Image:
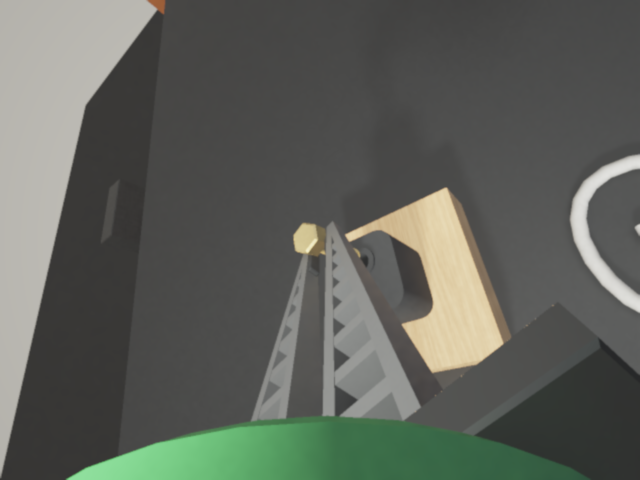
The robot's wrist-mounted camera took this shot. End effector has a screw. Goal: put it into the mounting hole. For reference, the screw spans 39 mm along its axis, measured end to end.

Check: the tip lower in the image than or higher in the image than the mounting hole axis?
Higher

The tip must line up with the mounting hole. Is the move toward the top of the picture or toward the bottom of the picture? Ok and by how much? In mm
1.2 mm down

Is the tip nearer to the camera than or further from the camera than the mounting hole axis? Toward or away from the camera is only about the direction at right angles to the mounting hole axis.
Further

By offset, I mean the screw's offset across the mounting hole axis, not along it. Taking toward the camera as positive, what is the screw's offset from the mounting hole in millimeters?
-3.1 mm
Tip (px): (353, 256)
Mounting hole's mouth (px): (360, 262)
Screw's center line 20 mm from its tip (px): (330, 247)
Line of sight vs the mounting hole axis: 35 degrees
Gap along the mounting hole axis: 2.8 mm
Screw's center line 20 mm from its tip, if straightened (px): (330, 246)
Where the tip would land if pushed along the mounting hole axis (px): (356, 258)
